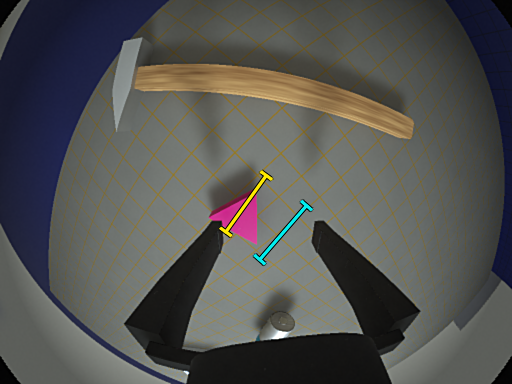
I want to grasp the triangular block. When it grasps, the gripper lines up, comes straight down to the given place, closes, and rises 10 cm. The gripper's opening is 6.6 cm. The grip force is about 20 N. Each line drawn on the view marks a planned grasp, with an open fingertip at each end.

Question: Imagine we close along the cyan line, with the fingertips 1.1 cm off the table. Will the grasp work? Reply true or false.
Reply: false
